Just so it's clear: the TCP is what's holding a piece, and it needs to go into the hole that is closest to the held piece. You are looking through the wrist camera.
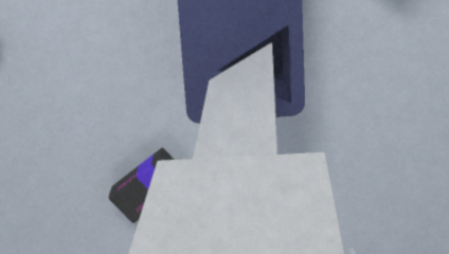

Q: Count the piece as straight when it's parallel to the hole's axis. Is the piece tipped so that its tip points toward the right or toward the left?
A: Its tip points toward the right.

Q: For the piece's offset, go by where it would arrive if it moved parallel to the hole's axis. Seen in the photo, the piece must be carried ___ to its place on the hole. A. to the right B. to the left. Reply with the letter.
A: A

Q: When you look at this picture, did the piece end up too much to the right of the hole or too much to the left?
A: left

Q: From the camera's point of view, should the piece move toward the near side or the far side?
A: Toward the far side.

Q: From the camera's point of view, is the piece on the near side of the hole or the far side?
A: The near side.

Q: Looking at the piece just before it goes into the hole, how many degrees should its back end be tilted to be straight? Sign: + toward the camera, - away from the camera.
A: +5°

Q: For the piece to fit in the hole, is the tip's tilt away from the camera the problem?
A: No

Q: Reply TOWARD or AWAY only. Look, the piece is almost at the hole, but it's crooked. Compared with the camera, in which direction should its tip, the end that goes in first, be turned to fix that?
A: AWAY
